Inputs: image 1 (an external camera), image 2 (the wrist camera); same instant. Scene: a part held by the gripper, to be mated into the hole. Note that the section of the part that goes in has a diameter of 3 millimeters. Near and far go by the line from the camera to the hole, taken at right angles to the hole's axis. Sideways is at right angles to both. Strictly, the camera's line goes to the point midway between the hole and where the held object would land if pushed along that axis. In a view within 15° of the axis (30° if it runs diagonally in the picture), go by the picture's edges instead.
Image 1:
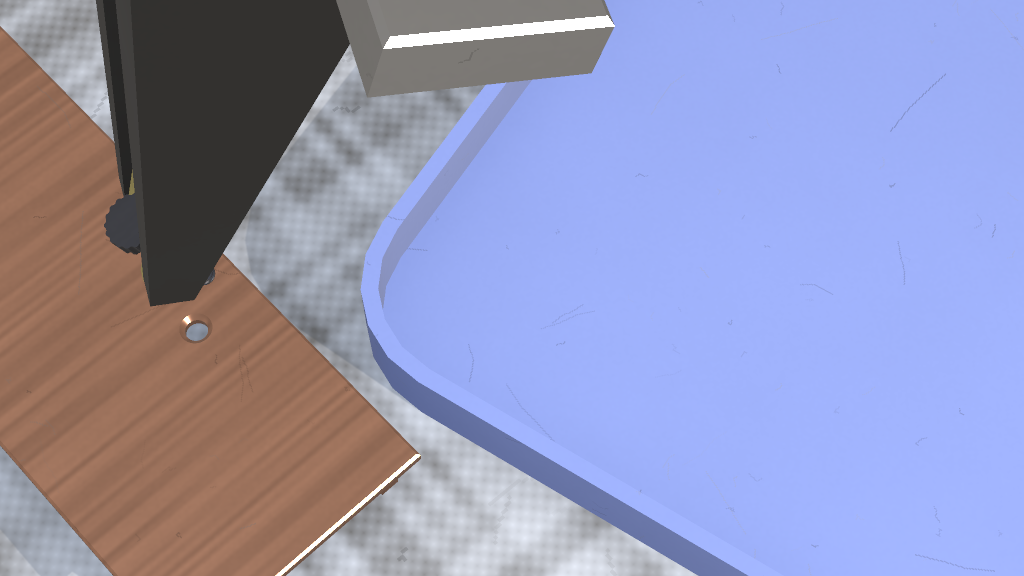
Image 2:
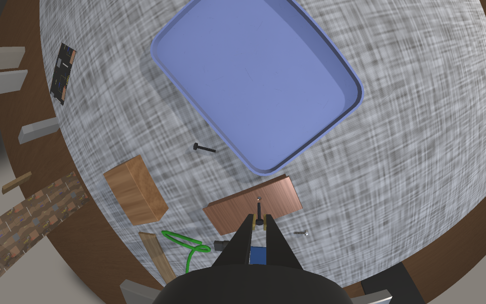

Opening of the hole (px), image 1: x=195, y=328
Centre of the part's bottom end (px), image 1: x=205, y=275
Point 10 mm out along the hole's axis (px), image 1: x=184, y=296
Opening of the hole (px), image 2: x=259, y=198
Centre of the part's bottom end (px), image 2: x=258, y=203
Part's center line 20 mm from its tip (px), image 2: x=259, y=221
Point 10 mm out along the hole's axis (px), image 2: x=258, y=203
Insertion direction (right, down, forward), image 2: [0.10, -0.29, 0.95]
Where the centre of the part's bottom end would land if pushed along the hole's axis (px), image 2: x=259, y=195
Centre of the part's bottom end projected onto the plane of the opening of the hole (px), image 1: x=221, y=321
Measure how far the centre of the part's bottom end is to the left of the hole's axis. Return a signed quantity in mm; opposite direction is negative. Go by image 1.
-4
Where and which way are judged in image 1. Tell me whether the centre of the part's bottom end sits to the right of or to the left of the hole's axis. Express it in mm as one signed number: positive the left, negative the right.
-4
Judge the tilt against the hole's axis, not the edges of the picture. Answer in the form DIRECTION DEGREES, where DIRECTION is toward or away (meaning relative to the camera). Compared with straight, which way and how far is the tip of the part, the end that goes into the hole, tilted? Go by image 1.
away 3
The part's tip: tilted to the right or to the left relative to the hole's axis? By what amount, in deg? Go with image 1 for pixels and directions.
Right, 17 degrees
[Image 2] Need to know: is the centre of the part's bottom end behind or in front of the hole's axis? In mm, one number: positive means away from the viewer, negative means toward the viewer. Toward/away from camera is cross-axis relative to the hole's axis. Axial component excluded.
-4
